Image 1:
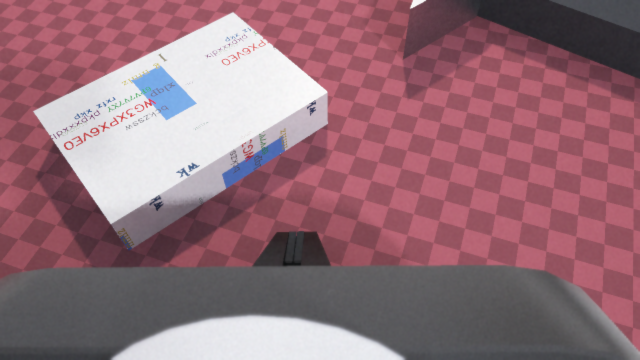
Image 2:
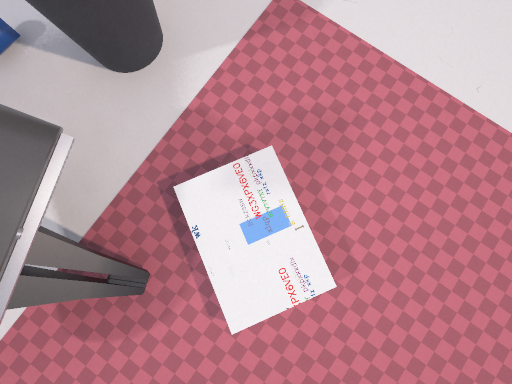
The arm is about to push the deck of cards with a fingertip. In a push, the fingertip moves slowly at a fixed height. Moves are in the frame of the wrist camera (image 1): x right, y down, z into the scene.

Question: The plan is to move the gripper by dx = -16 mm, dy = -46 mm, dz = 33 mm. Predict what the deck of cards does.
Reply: It slides, and turns counterclockwise by about 20° (seen from above).

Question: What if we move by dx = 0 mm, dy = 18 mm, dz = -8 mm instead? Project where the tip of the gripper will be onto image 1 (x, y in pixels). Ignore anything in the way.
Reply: (296, 300)

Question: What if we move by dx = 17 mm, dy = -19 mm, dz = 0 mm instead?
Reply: (350, 180)

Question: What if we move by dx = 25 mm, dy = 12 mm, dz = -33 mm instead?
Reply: (387, 298)

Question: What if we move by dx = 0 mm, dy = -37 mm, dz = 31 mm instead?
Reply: (300, 133)
